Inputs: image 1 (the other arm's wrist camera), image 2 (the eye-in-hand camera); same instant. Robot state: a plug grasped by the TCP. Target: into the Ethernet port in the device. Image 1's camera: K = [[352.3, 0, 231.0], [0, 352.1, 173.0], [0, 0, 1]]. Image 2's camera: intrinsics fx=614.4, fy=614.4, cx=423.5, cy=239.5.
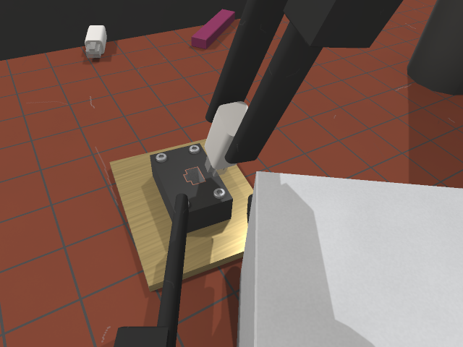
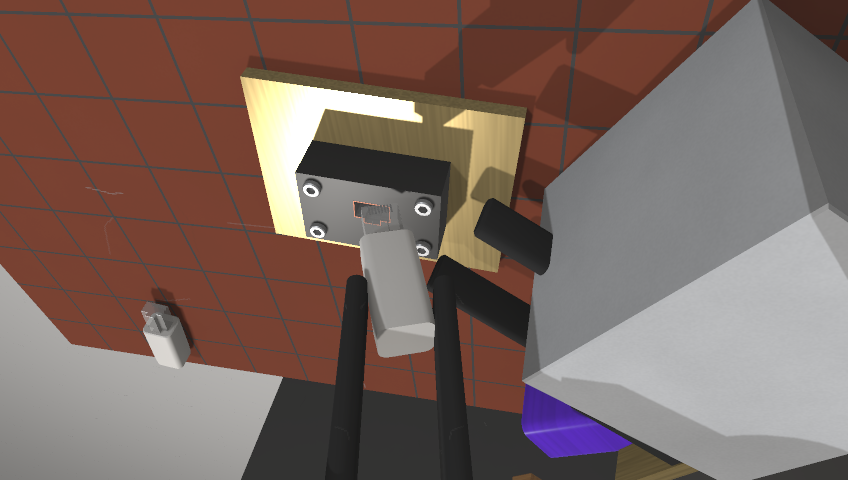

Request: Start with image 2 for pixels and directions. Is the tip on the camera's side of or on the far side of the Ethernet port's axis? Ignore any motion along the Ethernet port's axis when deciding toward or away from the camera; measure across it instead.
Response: camera's side
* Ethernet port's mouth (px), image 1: (195, 175)
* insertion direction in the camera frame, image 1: [-0.06, 0.71, 0.70]
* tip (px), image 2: (379, 211)
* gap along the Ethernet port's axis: 9 mm
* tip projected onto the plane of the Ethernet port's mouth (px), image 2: (386, 193)
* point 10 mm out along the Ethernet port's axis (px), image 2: (363, 232)
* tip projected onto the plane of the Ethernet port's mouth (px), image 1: (215, 177)
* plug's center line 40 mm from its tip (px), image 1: (232, 129)
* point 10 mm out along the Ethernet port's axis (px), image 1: (195, 162)
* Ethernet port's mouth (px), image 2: (371, 211)
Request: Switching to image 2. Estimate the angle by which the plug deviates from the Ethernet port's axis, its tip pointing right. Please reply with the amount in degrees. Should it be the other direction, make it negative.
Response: -22
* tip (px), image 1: (215, 166)
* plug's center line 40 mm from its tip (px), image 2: (400, 312)
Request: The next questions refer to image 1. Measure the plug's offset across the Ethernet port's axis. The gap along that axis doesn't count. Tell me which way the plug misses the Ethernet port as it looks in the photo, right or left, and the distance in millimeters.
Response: Right, 11 millimeters
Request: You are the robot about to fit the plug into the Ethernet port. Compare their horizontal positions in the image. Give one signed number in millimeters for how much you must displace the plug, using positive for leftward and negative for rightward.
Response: +11 mm
